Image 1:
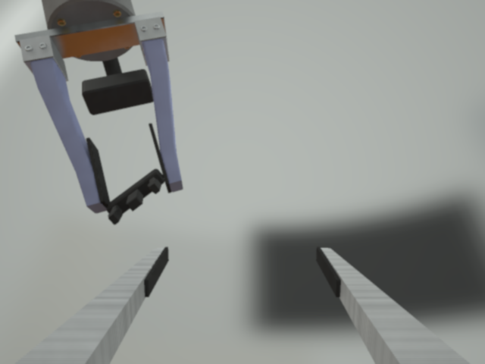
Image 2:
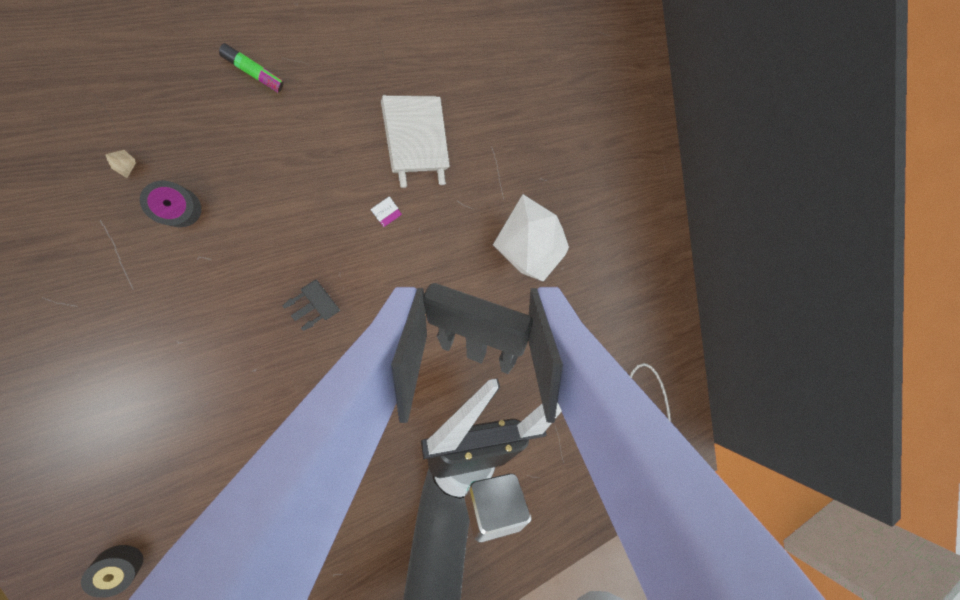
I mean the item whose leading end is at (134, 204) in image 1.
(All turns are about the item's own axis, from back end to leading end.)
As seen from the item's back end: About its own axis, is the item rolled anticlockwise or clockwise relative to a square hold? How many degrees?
22.5° clockwise

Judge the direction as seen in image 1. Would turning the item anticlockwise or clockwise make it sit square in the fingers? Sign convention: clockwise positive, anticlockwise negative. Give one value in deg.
22.5

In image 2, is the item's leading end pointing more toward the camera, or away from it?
Away
